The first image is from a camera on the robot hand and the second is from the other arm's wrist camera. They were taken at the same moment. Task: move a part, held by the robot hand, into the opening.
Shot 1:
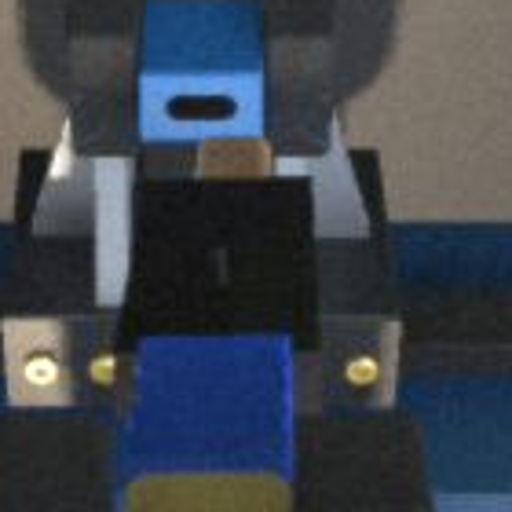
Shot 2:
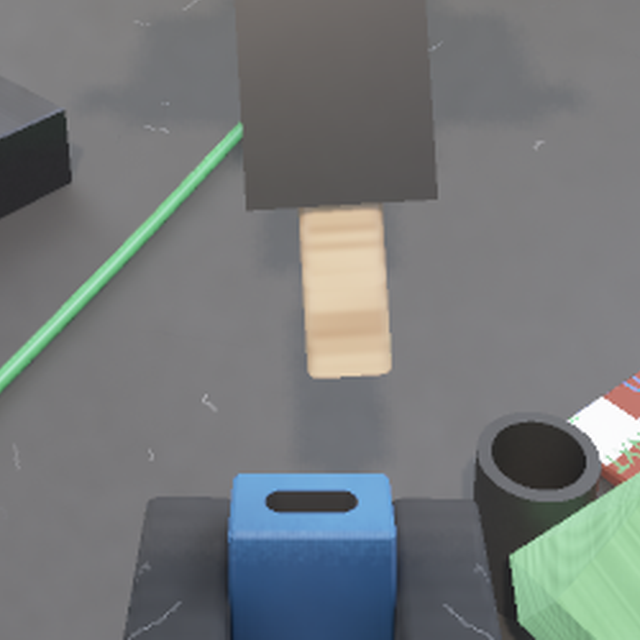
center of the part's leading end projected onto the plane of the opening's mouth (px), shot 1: (231, 88)
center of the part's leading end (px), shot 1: (233, 146)
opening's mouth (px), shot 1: (201, 108)
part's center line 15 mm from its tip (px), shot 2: (339, 196)
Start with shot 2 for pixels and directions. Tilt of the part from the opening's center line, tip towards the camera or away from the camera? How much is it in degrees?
15° towards
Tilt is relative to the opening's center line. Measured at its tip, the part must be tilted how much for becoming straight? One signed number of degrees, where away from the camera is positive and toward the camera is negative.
+15°
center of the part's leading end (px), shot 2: (349, 372)
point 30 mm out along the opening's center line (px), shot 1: (203, 293)
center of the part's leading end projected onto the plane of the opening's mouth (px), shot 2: (349, 483)
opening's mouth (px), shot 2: (311, 501)
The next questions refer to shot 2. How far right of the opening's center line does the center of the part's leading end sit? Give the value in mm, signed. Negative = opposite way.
3.3
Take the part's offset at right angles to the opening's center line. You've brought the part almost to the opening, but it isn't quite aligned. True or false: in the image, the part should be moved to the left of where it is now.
True
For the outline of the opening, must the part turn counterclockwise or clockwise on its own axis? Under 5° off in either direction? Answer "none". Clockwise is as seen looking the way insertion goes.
none
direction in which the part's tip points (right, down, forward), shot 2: [0.06, 1.00, -0.04]
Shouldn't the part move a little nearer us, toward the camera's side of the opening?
Yes
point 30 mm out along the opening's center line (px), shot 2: (309, 165)
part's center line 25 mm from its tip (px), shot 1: (226, 251)
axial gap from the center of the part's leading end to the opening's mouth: 10.5 mm
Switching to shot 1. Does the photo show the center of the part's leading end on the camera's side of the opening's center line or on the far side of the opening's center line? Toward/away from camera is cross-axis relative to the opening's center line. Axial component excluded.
camera's side
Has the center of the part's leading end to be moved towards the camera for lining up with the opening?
no
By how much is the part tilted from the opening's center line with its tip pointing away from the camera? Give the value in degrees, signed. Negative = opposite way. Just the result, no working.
15
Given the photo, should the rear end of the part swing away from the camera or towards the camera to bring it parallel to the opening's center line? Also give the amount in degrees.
15° away
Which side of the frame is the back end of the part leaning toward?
Left
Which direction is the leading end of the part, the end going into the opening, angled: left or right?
right
